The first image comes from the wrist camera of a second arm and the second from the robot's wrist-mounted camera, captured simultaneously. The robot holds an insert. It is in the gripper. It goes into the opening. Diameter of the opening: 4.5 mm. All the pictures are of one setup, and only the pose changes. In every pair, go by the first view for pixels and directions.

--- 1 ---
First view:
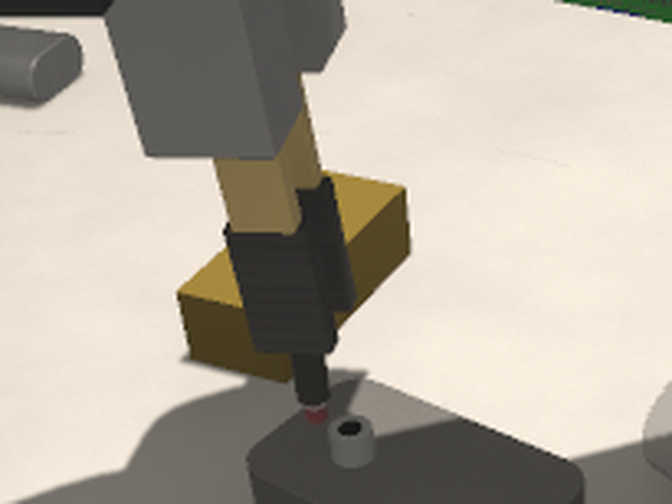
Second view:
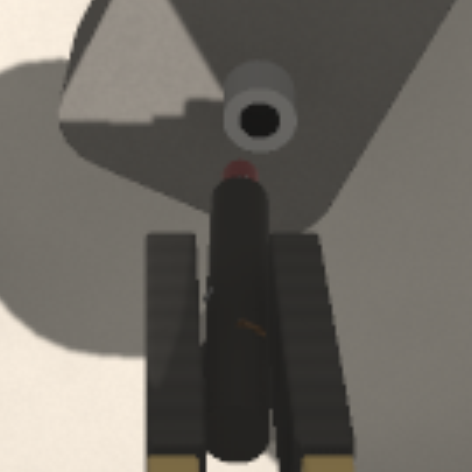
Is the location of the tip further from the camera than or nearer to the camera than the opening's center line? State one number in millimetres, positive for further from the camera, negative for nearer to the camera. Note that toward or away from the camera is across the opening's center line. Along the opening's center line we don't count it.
4
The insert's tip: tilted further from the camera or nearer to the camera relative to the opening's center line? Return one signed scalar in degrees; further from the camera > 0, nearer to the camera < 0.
0
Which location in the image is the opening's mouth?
(350, 428)
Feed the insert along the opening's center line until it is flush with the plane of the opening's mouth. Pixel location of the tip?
(316, 418)
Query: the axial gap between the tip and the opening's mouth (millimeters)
0 mm

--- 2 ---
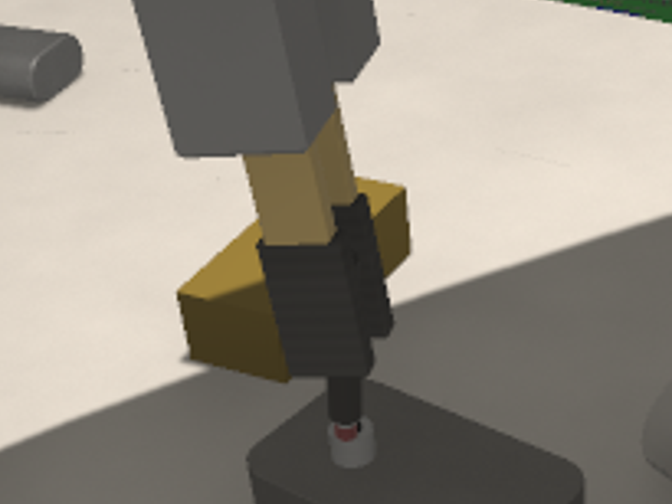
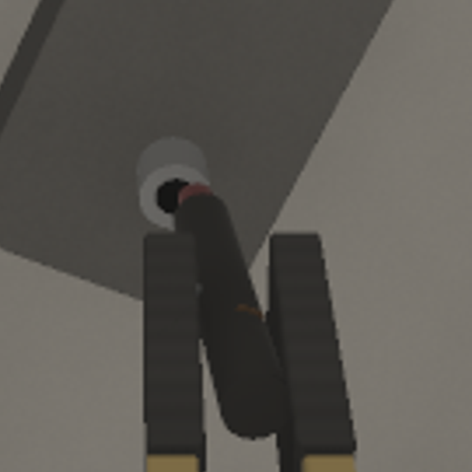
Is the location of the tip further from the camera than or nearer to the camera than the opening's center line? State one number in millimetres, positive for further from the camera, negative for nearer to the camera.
-2
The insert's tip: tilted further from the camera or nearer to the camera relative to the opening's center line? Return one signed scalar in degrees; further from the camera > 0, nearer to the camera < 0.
5
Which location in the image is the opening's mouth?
(350, 428)
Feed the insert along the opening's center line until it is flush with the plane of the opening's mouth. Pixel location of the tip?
(346, 435)
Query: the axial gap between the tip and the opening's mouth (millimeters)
0 mm

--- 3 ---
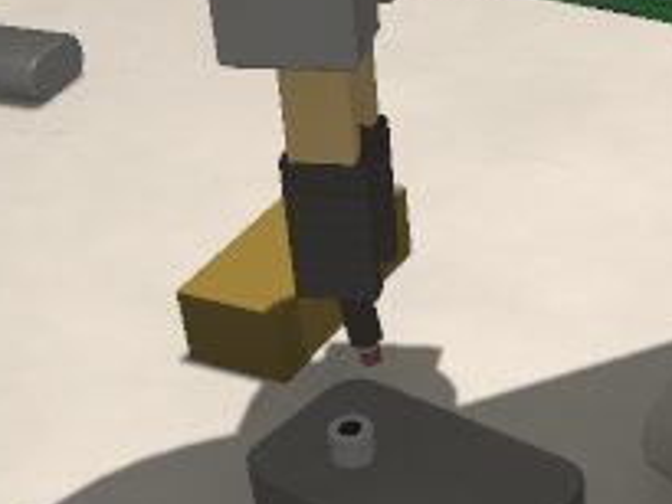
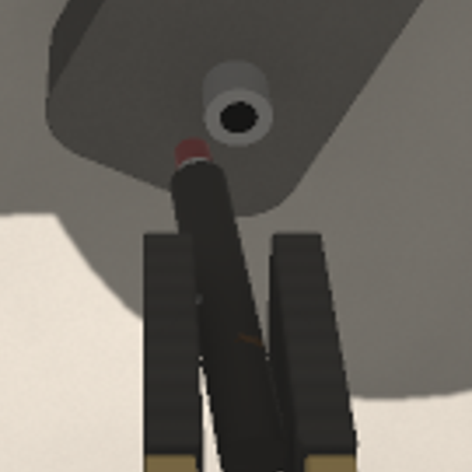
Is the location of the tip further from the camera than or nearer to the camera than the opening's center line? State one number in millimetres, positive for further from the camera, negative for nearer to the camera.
5
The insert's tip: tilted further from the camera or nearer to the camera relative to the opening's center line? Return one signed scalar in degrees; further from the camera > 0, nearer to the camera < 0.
3
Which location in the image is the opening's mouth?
(350, 428)
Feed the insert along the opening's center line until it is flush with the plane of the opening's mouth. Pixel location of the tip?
(378, 408)
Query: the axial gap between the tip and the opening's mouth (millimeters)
11 mm

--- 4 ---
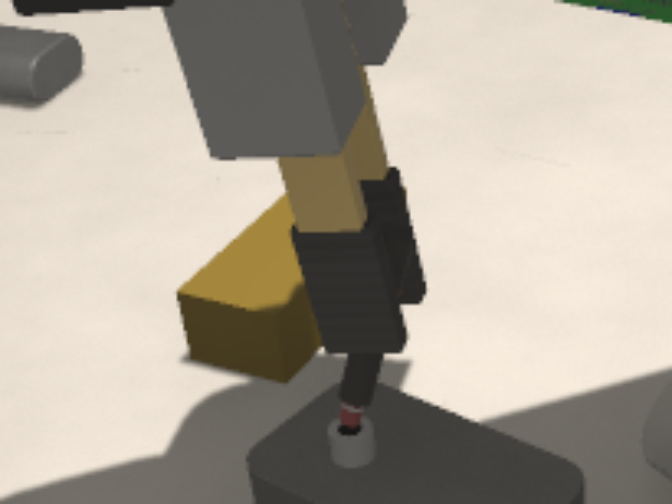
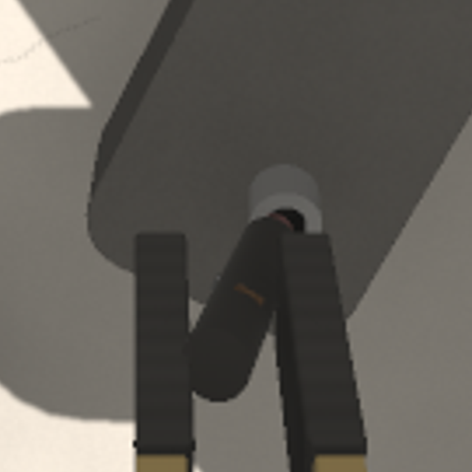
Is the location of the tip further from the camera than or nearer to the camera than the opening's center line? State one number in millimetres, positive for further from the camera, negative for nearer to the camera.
1
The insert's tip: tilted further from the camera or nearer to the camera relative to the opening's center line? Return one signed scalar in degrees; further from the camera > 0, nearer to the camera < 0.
-3
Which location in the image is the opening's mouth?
(350, 428)
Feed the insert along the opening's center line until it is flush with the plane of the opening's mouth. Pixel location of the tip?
(350, 423)
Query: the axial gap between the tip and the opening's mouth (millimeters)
1 mm

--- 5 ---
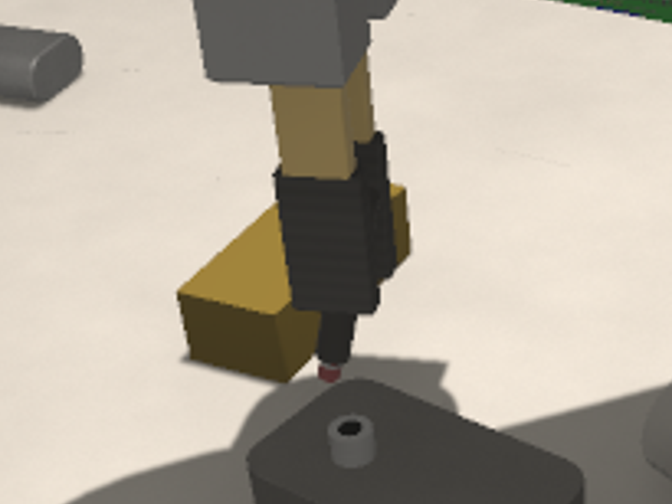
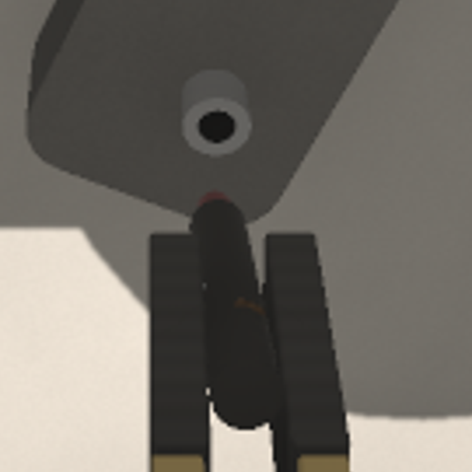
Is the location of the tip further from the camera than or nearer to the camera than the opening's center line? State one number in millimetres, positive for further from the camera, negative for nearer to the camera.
2
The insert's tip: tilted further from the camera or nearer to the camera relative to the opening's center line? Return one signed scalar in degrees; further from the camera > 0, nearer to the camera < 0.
6
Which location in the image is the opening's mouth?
(350, 428)
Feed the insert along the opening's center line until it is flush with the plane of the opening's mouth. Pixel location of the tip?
(336, 423)
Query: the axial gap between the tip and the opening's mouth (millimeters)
11 mm

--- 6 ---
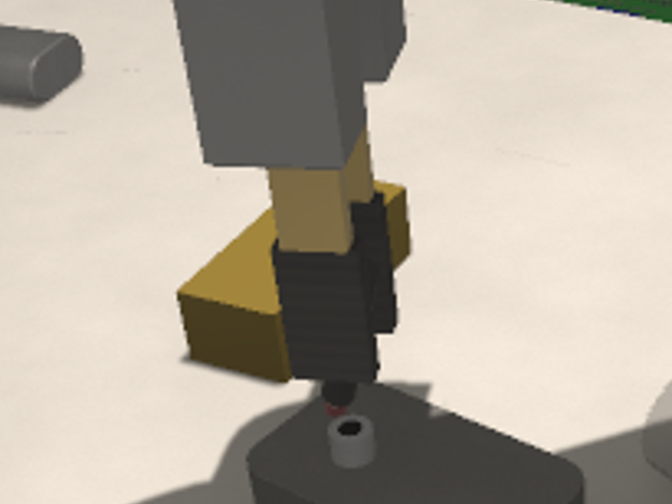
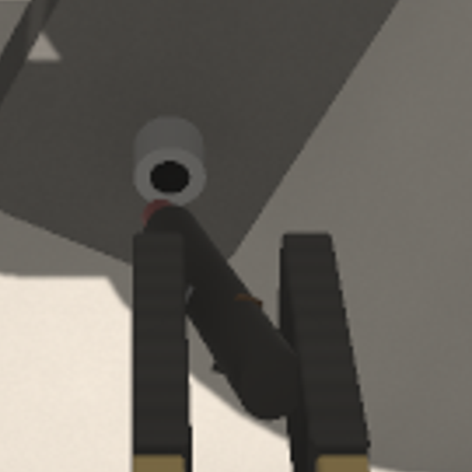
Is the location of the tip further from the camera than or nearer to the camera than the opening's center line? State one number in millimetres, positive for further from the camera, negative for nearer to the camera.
2
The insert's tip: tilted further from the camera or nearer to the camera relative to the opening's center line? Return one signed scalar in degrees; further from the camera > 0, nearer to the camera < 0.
19
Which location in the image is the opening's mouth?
(350, 428)
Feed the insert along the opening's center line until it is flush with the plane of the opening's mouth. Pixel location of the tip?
(337, 423)
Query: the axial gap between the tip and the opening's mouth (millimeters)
3 mm
